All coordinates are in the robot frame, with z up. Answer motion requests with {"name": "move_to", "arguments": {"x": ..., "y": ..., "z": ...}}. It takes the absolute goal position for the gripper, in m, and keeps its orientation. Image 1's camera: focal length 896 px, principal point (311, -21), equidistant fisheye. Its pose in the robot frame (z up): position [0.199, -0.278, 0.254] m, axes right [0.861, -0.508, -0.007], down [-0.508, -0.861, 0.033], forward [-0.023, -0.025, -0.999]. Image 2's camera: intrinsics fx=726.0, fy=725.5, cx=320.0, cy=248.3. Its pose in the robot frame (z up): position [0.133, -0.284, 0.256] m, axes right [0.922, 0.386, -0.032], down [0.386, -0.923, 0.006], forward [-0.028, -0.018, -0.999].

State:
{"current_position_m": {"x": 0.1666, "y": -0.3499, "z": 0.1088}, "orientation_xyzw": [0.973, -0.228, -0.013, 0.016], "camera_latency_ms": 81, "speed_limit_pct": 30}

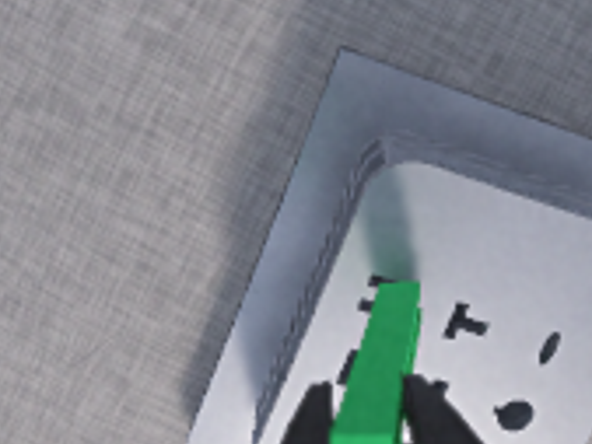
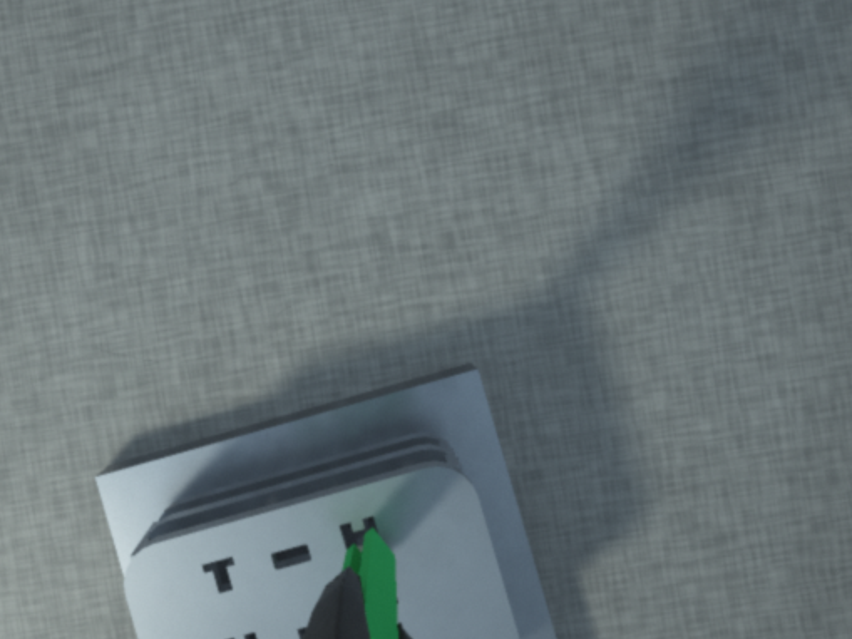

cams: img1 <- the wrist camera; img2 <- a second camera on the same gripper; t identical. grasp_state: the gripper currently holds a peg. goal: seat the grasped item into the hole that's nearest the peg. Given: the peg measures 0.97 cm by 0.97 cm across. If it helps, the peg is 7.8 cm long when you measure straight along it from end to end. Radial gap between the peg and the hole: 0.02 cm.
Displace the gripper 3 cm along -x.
{"name": "move_to", "arguments": {"x": 0.1366, "y": -0.3499, "z": 0.1088}}
